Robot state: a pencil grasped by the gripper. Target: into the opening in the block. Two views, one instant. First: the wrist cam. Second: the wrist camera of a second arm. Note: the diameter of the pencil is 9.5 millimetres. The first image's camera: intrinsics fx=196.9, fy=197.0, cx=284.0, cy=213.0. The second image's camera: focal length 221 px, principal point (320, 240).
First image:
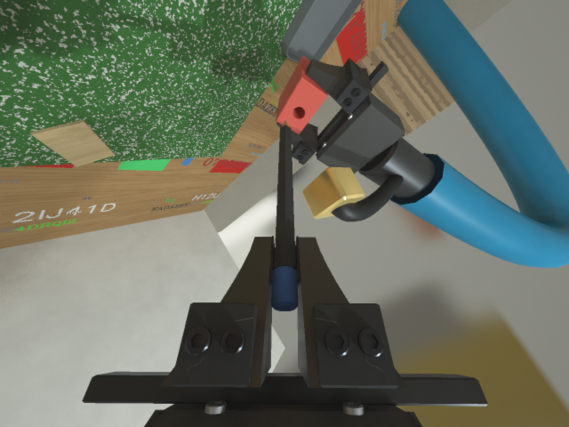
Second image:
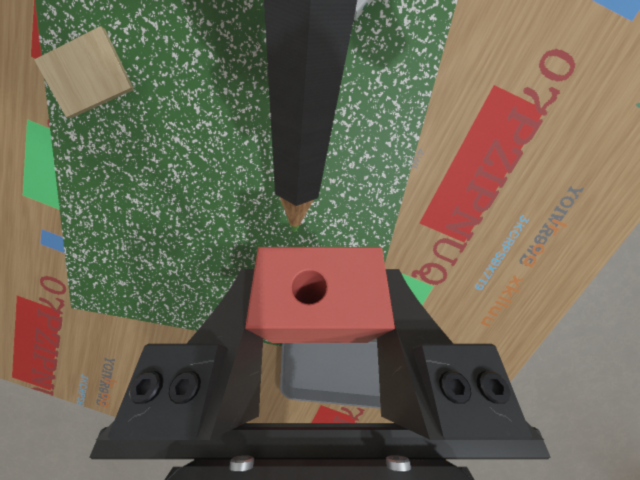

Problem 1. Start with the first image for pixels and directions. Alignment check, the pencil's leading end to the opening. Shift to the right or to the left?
right
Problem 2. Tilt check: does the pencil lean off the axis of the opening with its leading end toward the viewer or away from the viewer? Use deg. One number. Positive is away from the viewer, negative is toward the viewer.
7
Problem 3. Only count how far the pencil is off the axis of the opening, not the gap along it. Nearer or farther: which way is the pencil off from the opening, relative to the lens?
Nearer
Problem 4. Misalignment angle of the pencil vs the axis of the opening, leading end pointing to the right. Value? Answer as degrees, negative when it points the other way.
-4
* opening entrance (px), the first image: (298, 113)
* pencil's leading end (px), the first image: (285, 121)
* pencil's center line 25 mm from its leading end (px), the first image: (285, 137)
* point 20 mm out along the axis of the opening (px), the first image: (297, 127)
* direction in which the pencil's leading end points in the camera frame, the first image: [0.01, -0.77, 0.64]
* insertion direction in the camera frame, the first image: [0.08, -0.83, 0.55]
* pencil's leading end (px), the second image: (294, 230)
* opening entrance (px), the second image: (309, 286)
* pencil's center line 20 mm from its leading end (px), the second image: (298, 171)
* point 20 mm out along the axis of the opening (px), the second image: (305, 256)
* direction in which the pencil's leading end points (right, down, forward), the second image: [-0.14, 0.50, 0.86]
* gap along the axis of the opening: 15 mm
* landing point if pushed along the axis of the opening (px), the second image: (299, 256)
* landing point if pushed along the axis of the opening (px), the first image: (286, 110)
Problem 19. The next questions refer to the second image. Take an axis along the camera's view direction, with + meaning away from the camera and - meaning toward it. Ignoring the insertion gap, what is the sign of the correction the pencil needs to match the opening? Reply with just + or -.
-
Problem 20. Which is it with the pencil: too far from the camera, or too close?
Too far from the camera, 10 mm.
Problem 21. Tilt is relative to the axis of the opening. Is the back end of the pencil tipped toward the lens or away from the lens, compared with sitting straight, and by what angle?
Toward the lens, 2°
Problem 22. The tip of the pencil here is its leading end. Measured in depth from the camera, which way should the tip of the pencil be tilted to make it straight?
Toward the camera
